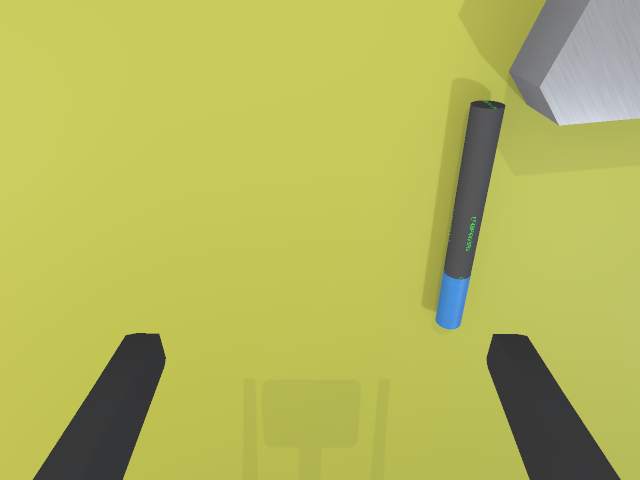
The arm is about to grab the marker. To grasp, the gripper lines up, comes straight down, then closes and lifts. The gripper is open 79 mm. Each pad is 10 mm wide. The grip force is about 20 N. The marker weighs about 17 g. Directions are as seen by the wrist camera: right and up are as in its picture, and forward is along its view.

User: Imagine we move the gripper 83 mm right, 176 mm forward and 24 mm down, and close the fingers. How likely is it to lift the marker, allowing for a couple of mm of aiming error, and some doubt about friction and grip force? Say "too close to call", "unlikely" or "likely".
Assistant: likely
